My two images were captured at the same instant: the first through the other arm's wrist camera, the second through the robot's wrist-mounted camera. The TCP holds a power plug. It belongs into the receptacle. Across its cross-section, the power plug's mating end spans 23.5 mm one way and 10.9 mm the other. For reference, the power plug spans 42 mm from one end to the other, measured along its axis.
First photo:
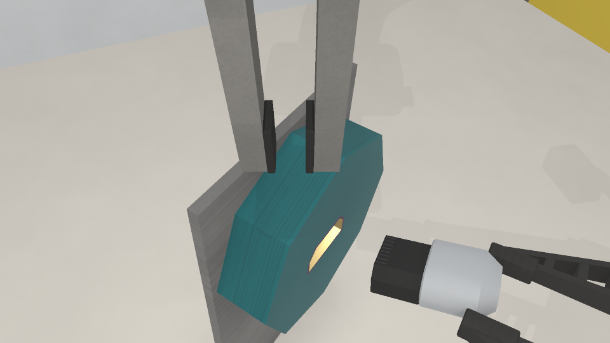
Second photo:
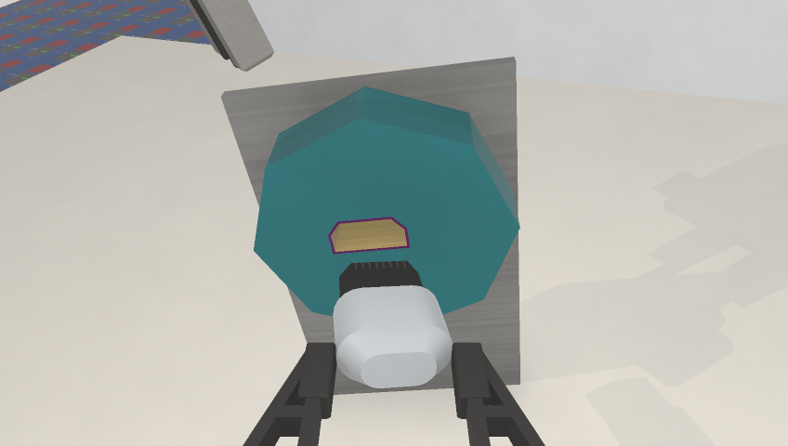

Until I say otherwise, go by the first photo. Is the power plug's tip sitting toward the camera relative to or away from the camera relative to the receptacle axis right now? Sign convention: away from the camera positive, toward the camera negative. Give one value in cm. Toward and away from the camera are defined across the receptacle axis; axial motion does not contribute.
0.3

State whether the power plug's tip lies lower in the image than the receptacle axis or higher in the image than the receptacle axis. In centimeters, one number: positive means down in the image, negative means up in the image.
-0.4

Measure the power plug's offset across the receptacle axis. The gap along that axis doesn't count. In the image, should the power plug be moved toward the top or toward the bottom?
Bottom

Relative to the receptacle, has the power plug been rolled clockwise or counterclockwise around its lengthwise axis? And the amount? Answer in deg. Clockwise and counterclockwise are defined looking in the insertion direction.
clockwise, 10.2°
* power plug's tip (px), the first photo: [379, 259]
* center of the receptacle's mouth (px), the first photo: [326, 241]
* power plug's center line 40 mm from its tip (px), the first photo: [492, 287]
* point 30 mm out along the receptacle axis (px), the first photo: [397, 281]
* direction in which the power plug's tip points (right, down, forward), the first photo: [-0.92, -0.17, 0.35]
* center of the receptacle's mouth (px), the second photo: [367, 235]
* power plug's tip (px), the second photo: [378, 277]
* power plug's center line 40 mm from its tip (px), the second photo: [397, 364]
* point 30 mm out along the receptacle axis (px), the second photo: [360, 301]
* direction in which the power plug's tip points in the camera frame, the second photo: [-0.13, -0.43, 0.89]
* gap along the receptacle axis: 2.0 cm
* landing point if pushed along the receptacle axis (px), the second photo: [382, 234]
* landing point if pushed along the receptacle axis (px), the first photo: [333, 233]

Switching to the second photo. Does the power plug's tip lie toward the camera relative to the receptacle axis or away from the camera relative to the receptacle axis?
toward

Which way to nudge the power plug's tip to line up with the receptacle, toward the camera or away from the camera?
away
